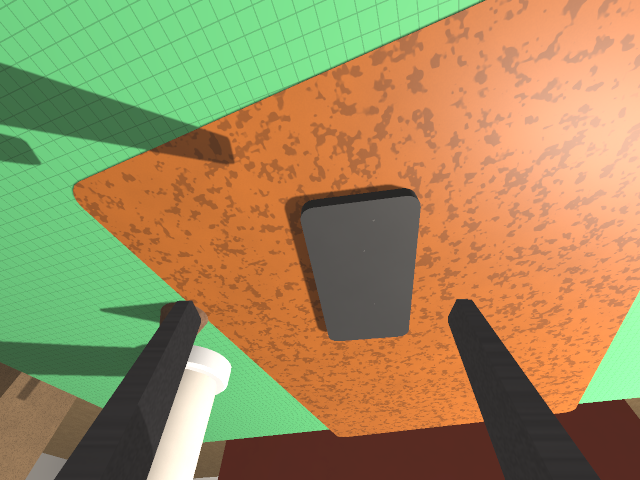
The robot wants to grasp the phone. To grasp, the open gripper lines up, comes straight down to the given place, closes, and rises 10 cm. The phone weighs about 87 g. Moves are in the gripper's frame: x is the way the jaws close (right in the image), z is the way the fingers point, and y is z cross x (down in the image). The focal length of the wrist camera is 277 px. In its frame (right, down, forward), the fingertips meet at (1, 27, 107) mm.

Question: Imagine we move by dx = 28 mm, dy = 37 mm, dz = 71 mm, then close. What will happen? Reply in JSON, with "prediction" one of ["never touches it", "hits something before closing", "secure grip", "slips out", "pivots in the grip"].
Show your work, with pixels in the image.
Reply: Open fingertips: (290, 254) and (438, 253)
Their height above the table: 16 mm
Way in: clear.
Between the pads: nothing. They close 7 mm short of it.
Answer: {"prediction": "never touches it"}

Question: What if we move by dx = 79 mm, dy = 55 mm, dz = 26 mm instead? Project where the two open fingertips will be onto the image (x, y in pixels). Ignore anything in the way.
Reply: (374, 329) and (544, 328)

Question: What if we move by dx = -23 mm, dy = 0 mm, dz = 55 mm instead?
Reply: (190, 225) and (372, 224)
